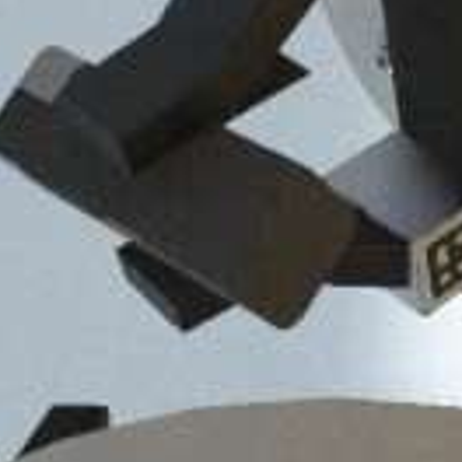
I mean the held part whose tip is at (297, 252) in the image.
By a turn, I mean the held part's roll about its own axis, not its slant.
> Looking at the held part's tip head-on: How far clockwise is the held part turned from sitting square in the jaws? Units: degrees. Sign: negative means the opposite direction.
-27.6

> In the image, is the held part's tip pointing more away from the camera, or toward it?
toward

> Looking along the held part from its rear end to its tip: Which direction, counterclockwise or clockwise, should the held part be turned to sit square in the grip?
counterclockwise

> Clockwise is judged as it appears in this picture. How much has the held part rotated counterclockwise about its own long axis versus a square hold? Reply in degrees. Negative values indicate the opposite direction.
27.6

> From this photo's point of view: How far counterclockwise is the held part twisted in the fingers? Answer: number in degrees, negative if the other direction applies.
27.6
